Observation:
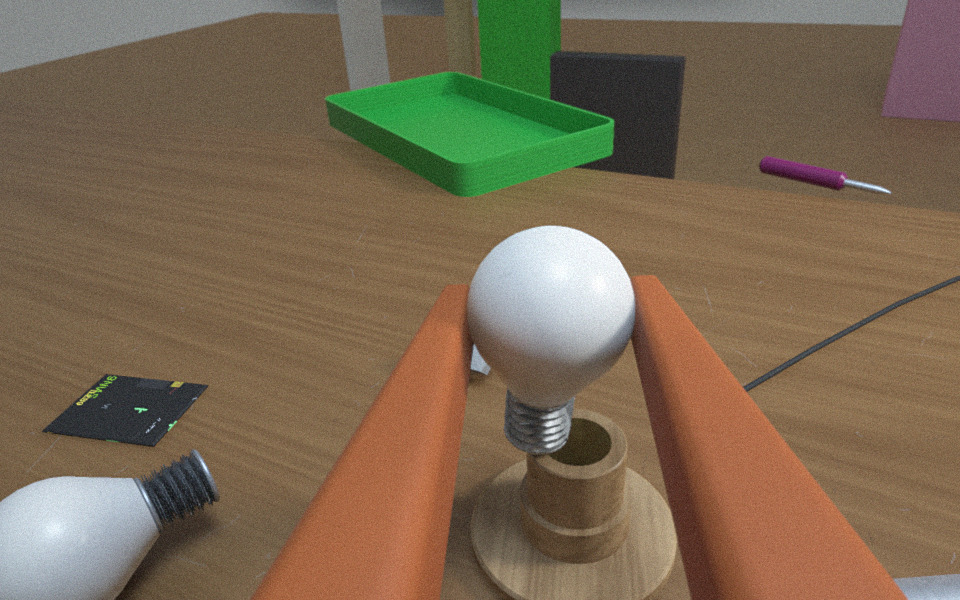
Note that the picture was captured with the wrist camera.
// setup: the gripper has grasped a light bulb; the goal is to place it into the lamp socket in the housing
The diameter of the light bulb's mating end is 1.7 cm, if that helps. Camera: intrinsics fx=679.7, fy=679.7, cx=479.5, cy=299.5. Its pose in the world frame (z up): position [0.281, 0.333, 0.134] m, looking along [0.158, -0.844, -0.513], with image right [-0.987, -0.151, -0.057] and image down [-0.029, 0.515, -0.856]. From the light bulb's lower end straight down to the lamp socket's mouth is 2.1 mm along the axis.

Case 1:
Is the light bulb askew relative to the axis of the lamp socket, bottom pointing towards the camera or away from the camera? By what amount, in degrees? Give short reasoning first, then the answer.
Bottom at [536, 431]
50 mm back along its center line: [554, 267]
If it were straight, that would be at [532, 257]
The difference has a component of 8.1 px towards the camera
At about 2.18 px/mm, that's 8.1 / 2.18 = 3.7 mm
Its tail end leans asin(3.7 / 50) = 4° that way, so its bottom points away from the camera
So: away, 4°
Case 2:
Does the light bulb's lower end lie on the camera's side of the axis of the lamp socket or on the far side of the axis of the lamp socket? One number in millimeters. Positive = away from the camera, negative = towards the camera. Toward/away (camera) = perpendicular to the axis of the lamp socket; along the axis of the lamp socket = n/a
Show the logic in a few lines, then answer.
Bottom at [536, 431], lamp socket at [576, 440]
Gap along the axis ≈ 2.1 mm
Pushed straight in, it lands at [536, 437]
Its miss has a component of 2.4 px away from the camera
Scale that way ≈ 2.7 px/mm
Offset = 2.4 / 2.7 = 0.9 mm
So: 0.9
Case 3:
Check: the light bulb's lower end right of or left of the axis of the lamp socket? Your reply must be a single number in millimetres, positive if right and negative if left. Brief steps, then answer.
Bottom at [536, 431], lamp socket at [576, 440]
Gap along the axis ≈ 2.1 mm
Pushed straight in, it lands at [536, 437]
Its miss has a component of 40.1 px left
Scale that way ≈ 3.94 px/mm
Offset = 40.1 / 3.94 = 10.2 mm
So: -10.2
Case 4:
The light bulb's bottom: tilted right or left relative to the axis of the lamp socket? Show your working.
Bottom at [536, 431]
50 mm back along its center line: [554, 267]
If it were straight, that would be at [532, 257]
The difference has a component of 22.4 px right
At about 4.67 px/mm, that's 22.4 / 4.67 = 4.8 mm
Its tail end leans asin(4.8 / 50) = 6° that way, so its bottom points left
So: left
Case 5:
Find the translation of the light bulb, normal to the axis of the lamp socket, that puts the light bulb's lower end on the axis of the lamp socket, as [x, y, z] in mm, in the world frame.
[-10.2, 0.3, 0.0]
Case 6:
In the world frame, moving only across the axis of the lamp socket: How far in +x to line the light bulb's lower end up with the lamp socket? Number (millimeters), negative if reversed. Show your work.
Move right ≈ 10.2 mm, along [-1.00, -0.06, 0.00]
Move away from the camera ≈ -0.9 mm, along [0.06, -1.00, 0.00]
x: 10.2 × -1.0 + -0.9 × 0.06 = -10.3 mm
So: -10.3
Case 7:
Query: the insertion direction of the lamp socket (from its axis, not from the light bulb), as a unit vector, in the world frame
[0.00, 0.00, -1.00]
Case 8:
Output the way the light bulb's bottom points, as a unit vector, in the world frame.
[0.10, -0.07, -0.99]
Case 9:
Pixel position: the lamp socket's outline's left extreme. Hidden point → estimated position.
[541, 440]
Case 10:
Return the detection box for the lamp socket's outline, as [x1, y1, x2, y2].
[541, 417, 611, 466]
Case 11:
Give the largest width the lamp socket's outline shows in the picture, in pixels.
70 px
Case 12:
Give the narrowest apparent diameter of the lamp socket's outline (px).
48 px
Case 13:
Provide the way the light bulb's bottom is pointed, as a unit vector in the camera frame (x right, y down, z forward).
[-0.03, 0.81, 0.58]
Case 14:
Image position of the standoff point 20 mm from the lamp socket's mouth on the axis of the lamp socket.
[577, 378]
